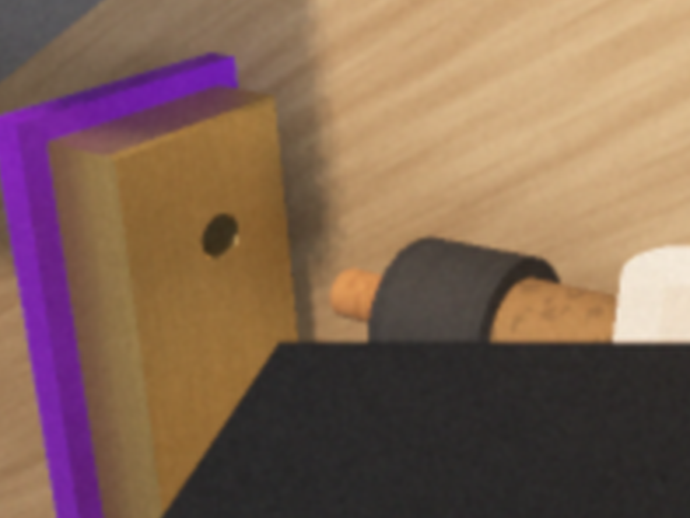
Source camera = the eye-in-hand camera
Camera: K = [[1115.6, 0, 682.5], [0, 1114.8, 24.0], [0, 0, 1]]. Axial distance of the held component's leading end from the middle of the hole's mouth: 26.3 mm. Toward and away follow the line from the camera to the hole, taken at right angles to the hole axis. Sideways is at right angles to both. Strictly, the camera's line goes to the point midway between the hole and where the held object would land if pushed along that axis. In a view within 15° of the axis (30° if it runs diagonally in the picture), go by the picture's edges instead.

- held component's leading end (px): [346, 292]
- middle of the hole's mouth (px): [220, 235]
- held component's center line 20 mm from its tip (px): [506, 329]
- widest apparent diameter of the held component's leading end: 50 px
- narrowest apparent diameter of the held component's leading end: 32 px
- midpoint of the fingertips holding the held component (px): [682, 349]
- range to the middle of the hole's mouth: 14.6 cm
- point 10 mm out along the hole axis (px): [282, 252]
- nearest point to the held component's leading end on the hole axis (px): [392, 282]
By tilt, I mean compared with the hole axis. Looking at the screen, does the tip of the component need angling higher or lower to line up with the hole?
Higher
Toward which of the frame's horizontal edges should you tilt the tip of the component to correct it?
Toward the top edge
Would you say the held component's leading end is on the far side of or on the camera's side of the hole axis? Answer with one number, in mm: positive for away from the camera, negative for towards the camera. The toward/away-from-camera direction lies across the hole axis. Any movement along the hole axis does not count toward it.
-7
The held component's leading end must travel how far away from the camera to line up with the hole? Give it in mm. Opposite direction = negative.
+7
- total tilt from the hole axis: 3°
